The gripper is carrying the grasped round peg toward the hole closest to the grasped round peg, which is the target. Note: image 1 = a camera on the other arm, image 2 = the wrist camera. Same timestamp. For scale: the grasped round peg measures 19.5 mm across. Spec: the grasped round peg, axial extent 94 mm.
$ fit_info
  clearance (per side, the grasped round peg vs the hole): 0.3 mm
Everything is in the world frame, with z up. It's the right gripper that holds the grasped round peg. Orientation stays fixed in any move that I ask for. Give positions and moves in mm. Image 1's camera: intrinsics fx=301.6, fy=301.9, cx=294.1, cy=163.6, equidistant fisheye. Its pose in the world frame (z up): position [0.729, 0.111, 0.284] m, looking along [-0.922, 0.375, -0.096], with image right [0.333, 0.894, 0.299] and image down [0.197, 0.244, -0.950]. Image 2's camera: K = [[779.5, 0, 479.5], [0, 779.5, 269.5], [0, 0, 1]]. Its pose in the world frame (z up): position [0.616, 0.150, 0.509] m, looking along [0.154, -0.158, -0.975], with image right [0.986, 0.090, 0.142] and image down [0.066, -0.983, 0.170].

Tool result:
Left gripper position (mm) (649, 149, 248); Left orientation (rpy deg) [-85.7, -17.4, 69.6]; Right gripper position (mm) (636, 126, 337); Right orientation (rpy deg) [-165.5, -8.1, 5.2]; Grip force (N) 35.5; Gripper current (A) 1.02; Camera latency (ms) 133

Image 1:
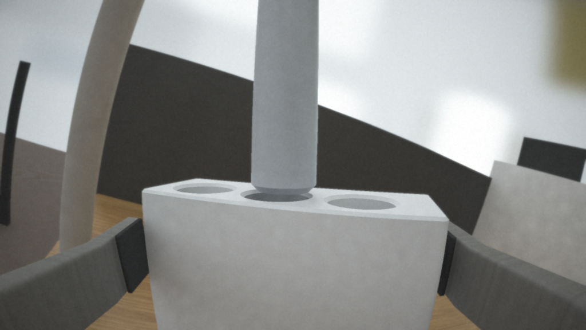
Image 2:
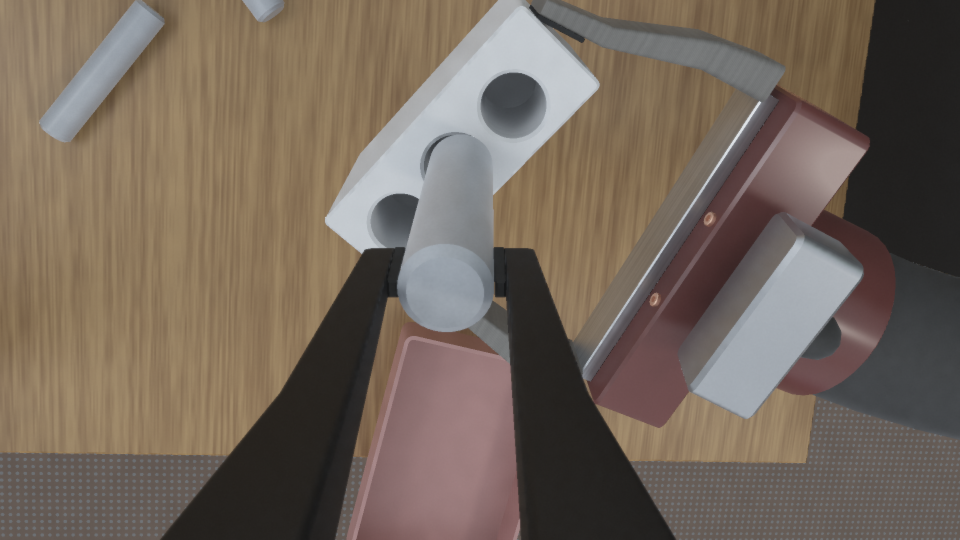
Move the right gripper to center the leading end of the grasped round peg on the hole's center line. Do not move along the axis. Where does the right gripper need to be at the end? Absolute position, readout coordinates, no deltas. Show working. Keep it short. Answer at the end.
Now at (636, 126, 337)
Move by (-2, -2, -1)
x: 636 - 2 = 634
y: 126 - 2 = 124
z: 337 - 1 = 336
Final answer: (634, 124, 336)
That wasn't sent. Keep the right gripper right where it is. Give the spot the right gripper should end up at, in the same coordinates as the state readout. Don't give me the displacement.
(636, 126, 337)
